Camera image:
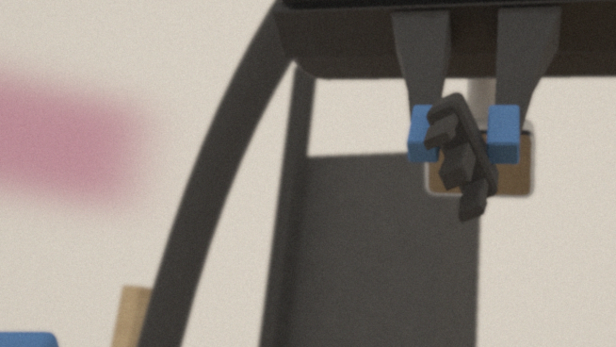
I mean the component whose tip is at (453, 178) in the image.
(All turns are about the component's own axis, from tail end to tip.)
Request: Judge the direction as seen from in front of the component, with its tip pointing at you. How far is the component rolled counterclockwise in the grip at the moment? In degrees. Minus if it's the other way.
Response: 24.2
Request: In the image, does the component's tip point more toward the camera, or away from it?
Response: Toward
